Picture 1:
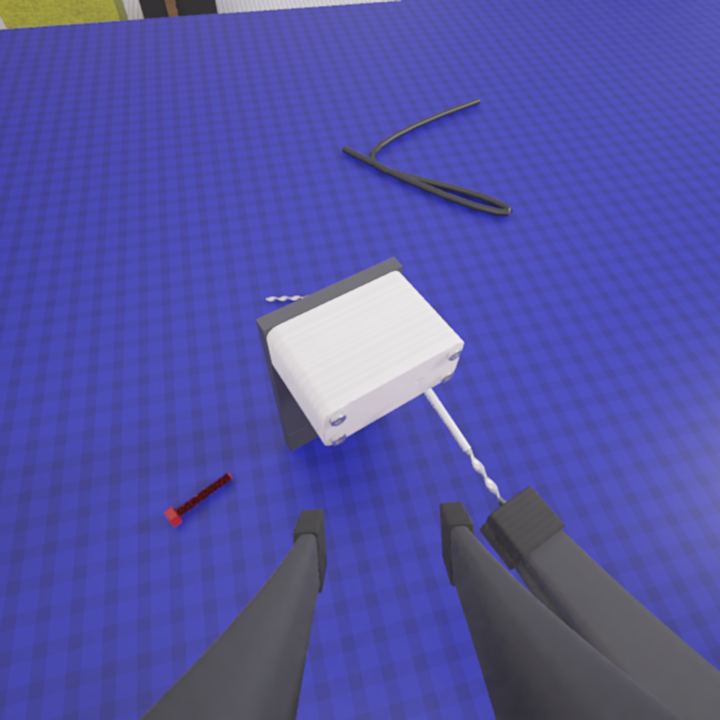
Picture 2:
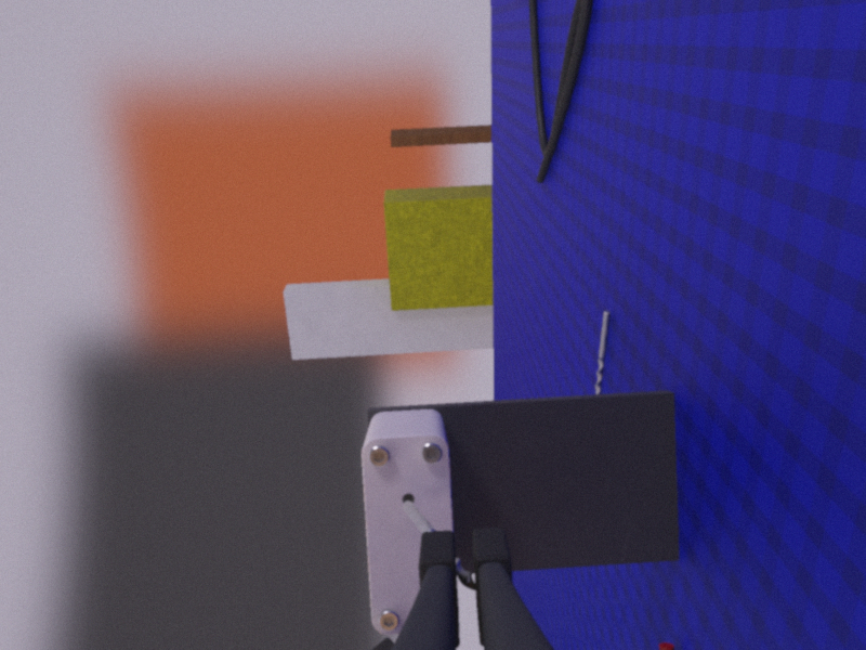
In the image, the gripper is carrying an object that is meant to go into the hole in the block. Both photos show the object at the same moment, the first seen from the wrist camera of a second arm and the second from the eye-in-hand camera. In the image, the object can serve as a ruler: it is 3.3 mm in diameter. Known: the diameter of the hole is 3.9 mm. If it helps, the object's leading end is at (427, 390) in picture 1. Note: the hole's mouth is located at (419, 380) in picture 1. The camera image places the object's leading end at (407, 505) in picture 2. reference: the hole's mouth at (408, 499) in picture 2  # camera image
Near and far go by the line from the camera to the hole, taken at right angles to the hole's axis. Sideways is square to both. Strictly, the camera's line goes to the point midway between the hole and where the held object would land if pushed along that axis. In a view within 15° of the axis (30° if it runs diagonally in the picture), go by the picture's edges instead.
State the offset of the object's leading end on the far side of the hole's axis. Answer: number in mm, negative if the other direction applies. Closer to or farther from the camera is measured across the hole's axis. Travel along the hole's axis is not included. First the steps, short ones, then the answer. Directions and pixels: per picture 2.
Picture 2: leading end at (407, 505), hole at (408, 499)
Picture 1: leading end at (427, 390), hole at (419, 380)
Let g be the gap along the axis, d the offset away from picture 2's camera, and s the offset to the right in picture 2
s ≈ -0.2 mm
In picture 2 it looks 1.8 mm out along the axis: 0.31 g + 0.95 d = 1.8
In picture 1 it looks 4.7 mm out along the axis: 0.94 g - 0.18 d + 0.3 s = 4.7
Solving: g = 5.1 mm, d = 0.2 mm
Final answer: 0.2
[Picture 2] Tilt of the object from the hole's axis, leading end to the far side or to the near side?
Far side
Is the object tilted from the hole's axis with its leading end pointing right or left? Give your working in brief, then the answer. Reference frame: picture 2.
Leading end at (407, 505)
50 mm back along its center line: (459, 568)
If it were straight, that would be at (405, 576)
The difference has a component of 53.2 px right
At about 4.3 px/mm, that's 53.2 / 4.3 = 12.4 mm
Its back end leans asin(12.4 / 50) = 14° that way, so its leading end points left
Final answer: Left
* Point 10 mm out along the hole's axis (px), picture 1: (435, 399)
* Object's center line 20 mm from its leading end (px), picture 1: (456, 434)
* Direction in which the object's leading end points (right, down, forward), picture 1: [-0.52, -0.82, 0.23]
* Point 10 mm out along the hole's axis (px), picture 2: (408, 510)
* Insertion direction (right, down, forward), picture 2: [-0.03, -0.06, 1.00]
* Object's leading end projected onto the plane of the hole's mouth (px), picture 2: (407, 500)
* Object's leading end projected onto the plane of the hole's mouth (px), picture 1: (419, 380)
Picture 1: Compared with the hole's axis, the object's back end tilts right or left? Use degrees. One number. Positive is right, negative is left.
-6
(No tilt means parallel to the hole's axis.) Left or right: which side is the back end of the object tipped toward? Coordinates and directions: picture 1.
Left
